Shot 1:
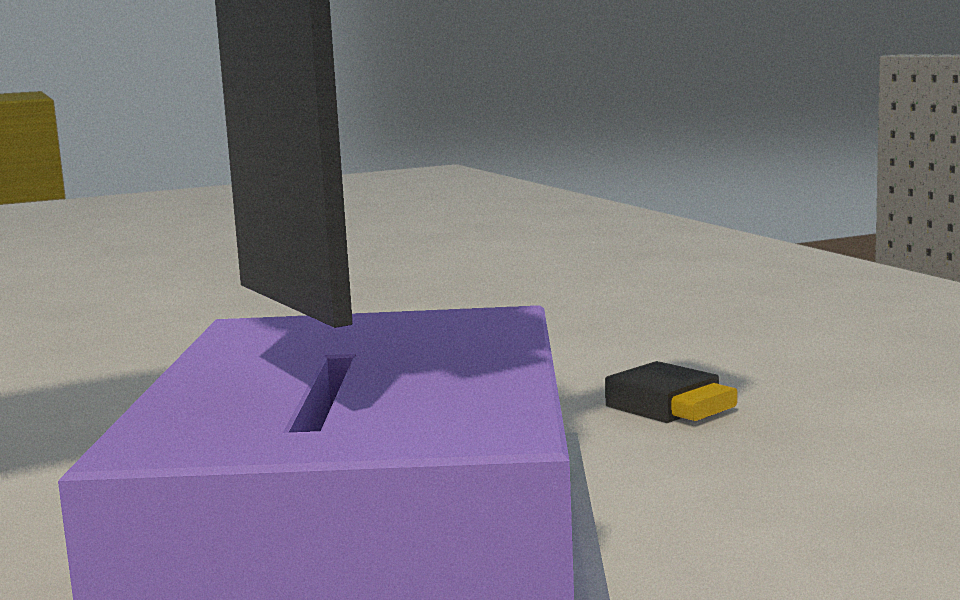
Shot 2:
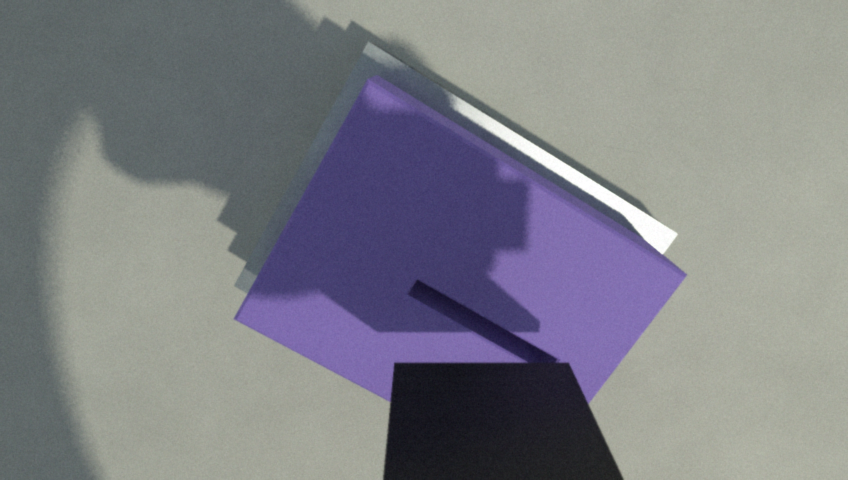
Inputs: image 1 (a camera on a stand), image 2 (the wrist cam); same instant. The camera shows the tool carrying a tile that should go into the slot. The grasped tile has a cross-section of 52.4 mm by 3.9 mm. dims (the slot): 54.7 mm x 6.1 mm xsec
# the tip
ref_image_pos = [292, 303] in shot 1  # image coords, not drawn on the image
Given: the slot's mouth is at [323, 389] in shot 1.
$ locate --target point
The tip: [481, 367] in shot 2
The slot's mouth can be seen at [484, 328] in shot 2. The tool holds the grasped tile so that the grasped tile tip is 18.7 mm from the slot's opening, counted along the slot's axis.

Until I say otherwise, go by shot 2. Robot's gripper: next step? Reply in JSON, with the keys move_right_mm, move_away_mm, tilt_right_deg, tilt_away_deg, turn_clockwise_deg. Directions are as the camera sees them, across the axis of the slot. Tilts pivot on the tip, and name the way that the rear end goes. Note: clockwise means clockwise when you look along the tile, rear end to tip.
{"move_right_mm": 3.3, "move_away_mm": -3.9, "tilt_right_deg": 0, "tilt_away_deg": 0, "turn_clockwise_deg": 31}
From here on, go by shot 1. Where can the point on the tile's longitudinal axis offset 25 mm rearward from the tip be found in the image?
[282, 183]
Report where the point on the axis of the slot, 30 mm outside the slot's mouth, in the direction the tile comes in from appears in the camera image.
[312, 248]
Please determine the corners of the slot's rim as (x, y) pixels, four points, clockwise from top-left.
[326, 355], [353, 354], [319, 430], [286, 431]
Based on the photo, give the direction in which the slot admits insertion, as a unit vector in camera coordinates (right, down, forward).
[0.05, 0.98, 0.21]
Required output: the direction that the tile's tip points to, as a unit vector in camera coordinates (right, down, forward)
[0.05, 0.98, 0.21]
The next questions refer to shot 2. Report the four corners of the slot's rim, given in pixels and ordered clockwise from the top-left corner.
[417, 280], [558, 359], [547, 374], [407, 295]
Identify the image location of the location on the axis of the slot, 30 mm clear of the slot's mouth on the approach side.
[493, 372]
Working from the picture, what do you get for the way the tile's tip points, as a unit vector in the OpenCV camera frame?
[0.00, -0.28, 0.96]
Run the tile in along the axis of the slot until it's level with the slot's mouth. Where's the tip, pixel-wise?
[476, 340]
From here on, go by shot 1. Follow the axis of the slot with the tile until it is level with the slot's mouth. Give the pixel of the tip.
[299, 390]
